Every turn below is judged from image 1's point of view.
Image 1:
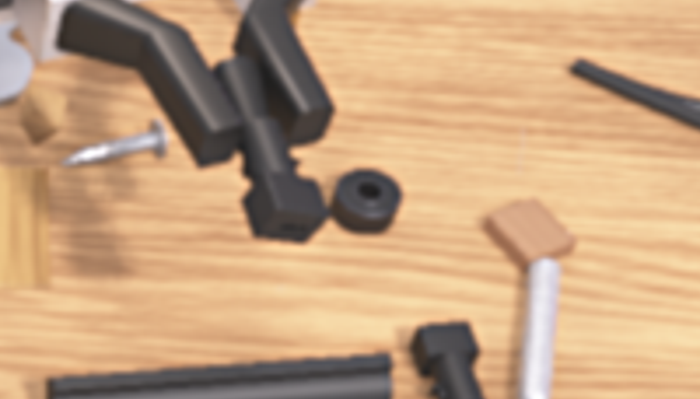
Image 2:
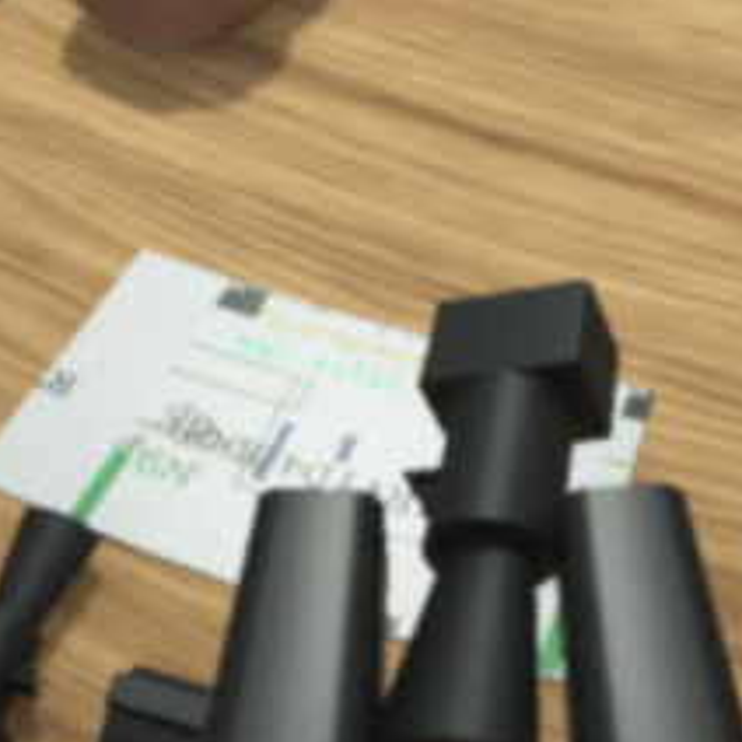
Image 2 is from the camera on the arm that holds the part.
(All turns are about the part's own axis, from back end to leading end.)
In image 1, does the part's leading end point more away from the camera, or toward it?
toward
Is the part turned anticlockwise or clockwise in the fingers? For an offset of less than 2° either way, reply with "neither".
clockwise
